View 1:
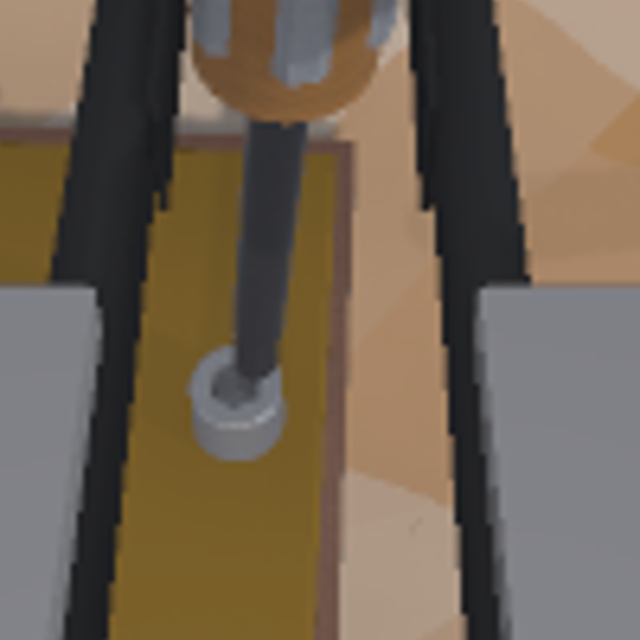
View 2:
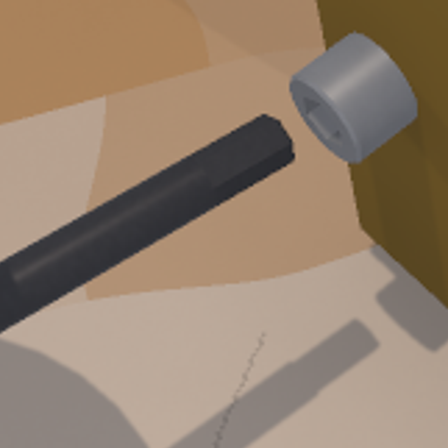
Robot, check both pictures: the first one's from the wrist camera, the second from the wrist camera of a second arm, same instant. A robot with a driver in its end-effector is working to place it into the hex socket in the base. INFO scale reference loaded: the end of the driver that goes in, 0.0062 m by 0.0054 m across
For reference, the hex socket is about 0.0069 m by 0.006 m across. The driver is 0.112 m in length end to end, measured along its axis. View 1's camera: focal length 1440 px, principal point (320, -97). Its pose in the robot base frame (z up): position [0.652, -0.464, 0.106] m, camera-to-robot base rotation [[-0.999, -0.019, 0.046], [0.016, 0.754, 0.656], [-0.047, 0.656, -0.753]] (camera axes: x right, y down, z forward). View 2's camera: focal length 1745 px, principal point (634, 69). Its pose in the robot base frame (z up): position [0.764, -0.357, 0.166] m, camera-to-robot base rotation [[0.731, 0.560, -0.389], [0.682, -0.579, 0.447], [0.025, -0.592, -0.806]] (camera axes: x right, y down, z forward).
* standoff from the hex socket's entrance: 4.0 mm
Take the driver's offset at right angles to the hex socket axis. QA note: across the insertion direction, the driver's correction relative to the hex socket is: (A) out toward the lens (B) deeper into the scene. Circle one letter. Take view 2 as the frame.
A
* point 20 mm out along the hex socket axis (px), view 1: (229, 293)
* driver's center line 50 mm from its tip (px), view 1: (276, 133)
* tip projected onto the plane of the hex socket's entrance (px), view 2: (309, 114)
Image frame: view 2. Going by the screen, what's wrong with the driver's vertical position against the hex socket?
It's high
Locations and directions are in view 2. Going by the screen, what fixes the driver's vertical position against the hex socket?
Bring it lower
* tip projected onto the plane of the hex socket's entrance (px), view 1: (255, 377)
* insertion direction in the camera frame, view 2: [0.69, -0.57, 0.44]
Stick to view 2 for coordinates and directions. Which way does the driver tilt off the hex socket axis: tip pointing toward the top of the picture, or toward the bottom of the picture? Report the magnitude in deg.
down, 7°
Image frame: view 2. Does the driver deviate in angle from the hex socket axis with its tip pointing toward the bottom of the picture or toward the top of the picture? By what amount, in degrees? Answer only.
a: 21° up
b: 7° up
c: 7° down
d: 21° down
c
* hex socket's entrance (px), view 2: (322, 121)
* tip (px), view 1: (254, 360)
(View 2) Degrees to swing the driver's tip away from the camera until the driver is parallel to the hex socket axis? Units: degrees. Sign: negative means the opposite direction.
-2
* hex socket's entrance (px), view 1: (236, 384)
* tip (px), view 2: (281, 135)
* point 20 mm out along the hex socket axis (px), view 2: (173, 234)
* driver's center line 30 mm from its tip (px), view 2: (28, 280)
